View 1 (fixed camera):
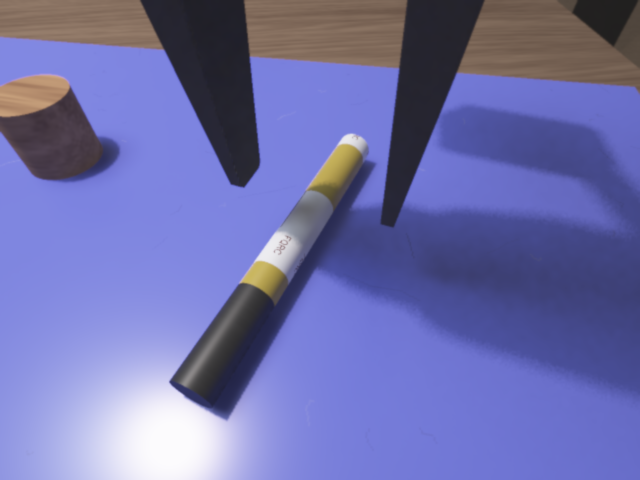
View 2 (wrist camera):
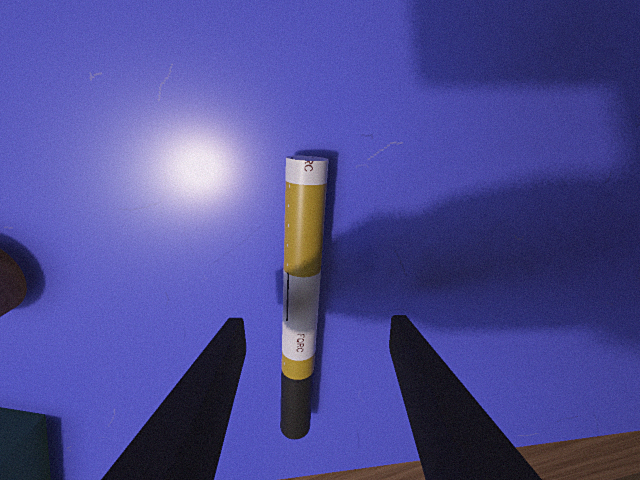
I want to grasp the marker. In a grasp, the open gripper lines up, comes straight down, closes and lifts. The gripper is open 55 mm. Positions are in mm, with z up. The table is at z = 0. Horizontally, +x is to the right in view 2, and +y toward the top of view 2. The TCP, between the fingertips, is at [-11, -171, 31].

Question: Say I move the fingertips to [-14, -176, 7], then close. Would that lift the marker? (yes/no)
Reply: yes

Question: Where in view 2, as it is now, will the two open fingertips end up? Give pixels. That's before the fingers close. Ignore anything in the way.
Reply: [250, 309] and [371, 307]

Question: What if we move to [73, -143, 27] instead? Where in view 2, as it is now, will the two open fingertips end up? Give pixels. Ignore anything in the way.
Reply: [475, 261] and [626, 259]

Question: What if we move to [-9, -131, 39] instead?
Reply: [237, 243] and [415, 241]

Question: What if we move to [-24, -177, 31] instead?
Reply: [214, 346] and [357, 343]

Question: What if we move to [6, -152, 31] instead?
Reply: [289, 288] and [442, 285]

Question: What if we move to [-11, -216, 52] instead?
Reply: [243, 472] and [393, 469]

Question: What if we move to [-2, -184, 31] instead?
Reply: [272, 360] and [411, 358]

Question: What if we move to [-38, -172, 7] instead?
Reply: [196, 301] and [318, 300]
